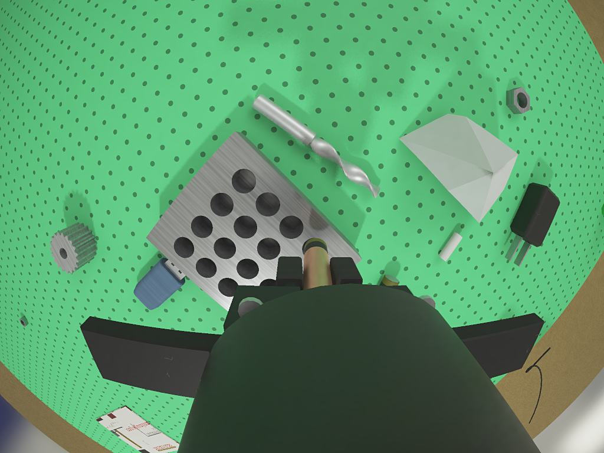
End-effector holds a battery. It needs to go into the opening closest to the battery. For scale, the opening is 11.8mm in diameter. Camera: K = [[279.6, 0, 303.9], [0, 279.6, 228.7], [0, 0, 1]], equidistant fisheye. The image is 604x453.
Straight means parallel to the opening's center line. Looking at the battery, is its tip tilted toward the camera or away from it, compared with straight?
toward
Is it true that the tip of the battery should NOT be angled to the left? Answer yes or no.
no
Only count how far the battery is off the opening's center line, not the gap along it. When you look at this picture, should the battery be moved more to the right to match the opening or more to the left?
left
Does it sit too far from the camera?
No.
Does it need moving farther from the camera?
Yes.
